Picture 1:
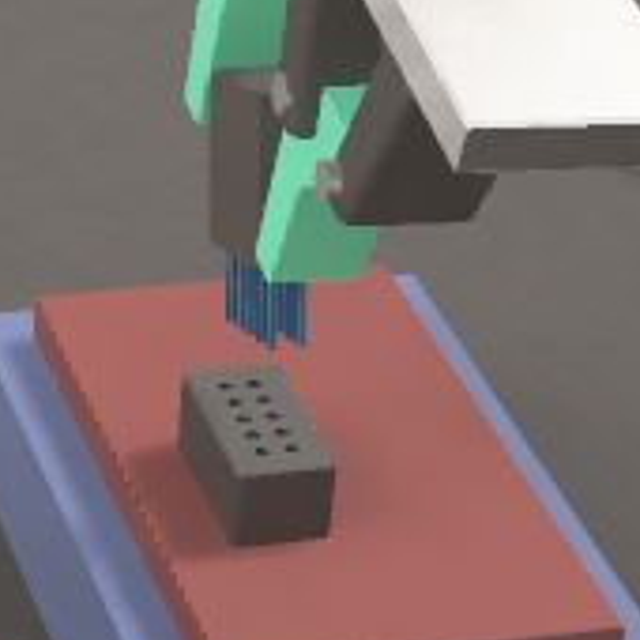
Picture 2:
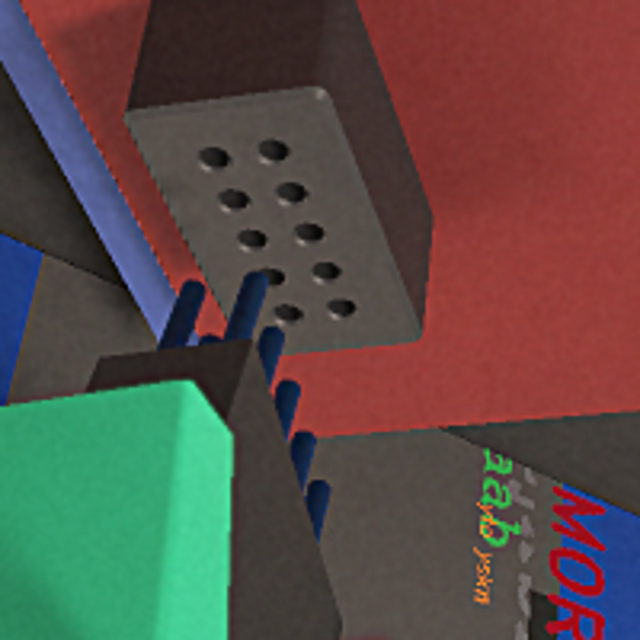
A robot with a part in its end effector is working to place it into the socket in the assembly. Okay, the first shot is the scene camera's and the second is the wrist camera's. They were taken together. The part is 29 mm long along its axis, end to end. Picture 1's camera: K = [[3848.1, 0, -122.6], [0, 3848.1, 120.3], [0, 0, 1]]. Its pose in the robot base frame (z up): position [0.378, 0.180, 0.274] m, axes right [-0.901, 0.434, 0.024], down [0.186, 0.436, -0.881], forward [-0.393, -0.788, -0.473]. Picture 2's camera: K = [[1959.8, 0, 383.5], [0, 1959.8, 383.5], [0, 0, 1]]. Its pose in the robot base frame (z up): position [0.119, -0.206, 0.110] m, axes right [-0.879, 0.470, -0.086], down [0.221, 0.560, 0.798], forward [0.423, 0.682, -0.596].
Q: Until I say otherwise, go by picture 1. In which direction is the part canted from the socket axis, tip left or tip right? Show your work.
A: Tip at (266, 333)
20 mm back along its center line: (267, 160)
If it were straight, that would be at (279, 179)
The difference has a component of 13.1 px left
At about 8.99 px/mm, that's 13.1 / 8.99 = 1.5 mm
Its rear end leans asin(1.5 / 20) = 4° that way, so its tip points right
So: Right
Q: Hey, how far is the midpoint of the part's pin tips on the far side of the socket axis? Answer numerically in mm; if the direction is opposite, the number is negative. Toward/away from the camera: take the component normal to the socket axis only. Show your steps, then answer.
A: Picture 1: tip at (266, 333), socket at (258, 416)
Picture 2: tip at (258, 392), socket at (280, 238)
Let g be the gap along the axis, d the offset away from picture 1's camera, and s the offset to the right in picture 1
s ≈ 0.1 mm
In picture 1 it looks 9.4 mm out along the axis: 0.85 g + 0.53 d = 9.4
In picture 2 it looks 8.6 mm out along the axis: 0.76 g - 0.65 d - 0.03 s = 8.6
Solving: g = 11.2 mm, d = -0.2 mm
So: -0.2
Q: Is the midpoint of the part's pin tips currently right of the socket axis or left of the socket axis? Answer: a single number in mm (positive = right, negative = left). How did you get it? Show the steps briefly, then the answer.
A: Tip at (266, 333), socket at (258, 416)
Gap along the axis ≈ 11.2 mm
Pushed straight in, it lands at (259, 416)
Its miss has a component of 0.8 px right
Scale that way ≈ 8.75 px/mm
Offset = 0.8 / 8.75 = 0.1 mm
So: 0.1
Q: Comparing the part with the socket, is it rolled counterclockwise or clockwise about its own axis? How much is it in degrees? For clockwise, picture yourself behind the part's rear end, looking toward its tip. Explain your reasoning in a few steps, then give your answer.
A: Across its tip, its midline runs from (245, 334) to (286, 332)
Matched to the socket, that would run from (245, 334) to (286, 332)
So it's rolled about 0°
So: 0°
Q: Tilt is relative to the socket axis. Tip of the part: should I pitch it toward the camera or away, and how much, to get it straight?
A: Away, 18°
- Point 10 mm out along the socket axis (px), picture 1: (264, 341)
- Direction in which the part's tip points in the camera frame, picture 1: [0.01, 0.98, 0.17]
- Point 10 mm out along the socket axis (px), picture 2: (259, 374)
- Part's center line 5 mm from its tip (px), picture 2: (241, 446)
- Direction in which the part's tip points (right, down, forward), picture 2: [0.13, -0.57, 0.81]
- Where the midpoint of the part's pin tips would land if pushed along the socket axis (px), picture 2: (282, 239)
